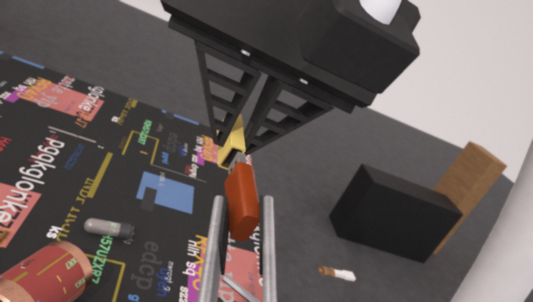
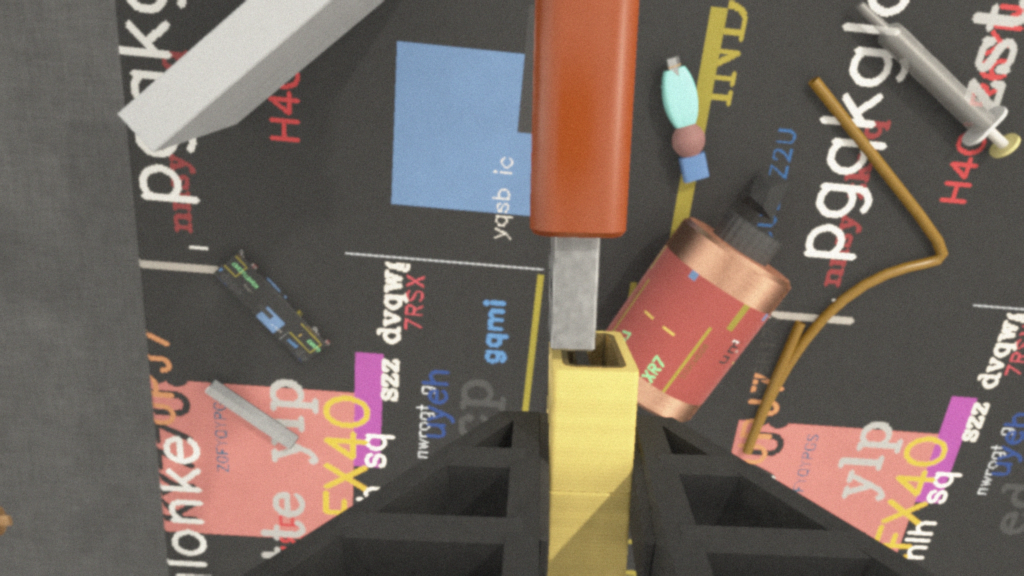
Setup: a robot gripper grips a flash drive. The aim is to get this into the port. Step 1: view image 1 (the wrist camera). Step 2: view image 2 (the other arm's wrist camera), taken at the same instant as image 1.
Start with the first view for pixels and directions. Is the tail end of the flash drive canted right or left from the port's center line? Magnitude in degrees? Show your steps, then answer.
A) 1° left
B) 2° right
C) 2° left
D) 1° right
Tip at (236, 160)
30 mm back along its center line: (241, 199)
If it were straight, that would be at (239, 201)
The difference has a component of 2.0 px right
At about 2.14 px/mm, that's 2.0 / 2.14 = 0.9 mm
Its tail end leans asin(0.9 / 30) = 2° that way, so its tip points left
Answer: B

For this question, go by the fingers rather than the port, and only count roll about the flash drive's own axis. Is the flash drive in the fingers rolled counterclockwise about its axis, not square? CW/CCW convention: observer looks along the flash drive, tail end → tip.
no

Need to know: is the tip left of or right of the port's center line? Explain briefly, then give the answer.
Tip at (236, 160), port at (231, 158)
Gap along the axis ≈ 1.9 mm
Pushed straight in, it lands at (236, 158)
Its miss has a component of 4.7 px right
Scale that way ≈ 1.89 px/mm
Offset = 4.7 / 1.89 = 2.5 mm
Answer: right

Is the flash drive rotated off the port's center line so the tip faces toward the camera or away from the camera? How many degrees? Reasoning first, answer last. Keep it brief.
If it were straight, the flash drive would be seen about 39° from end-on
It's seen about 37° from end-on
Its tail end leans 39 - 37 = 2° toward the camera, so its tip points away from the camera
Answer: away, 2°

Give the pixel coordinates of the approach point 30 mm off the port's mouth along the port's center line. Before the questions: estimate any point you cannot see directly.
(234, 198)

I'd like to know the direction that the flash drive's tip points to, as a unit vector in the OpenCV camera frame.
[-0.13, -0.58, 0.80]

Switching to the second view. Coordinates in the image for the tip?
(569, 333)

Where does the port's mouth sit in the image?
(590, 348)

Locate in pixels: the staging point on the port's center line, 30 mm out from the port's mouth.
(603, 69)

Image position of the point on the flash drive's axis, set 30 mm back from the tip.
(580, 46)

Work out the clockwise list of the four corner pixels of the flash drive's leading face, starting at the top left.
(547, 317), (585, 318), (594, 351), (550, 350)

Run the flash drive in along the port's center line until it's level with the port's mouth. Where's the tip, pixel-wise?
(568, 350)
